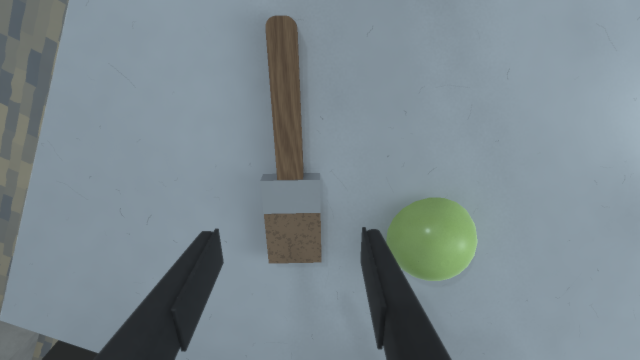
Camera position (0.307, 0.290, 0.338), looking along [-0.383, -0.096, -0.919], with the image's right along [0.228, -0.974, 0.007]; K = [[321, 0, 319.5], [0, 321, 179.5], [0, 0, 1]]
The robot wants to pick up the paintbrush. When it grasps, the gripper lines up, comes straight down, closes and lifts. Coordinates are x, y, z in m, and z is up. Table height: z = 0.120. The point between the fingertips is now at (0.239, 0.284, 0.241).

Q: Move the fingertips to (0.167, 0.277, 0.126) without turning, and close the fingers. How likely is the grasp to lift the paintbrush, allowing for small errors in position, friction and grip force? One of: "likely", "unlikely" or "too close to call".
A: likely

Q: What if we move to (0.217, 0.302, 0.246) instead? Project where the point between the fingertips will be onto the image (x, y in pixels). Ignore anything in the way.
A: (230, 295)

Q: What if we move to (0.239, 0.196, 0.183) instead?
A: (457, 214)
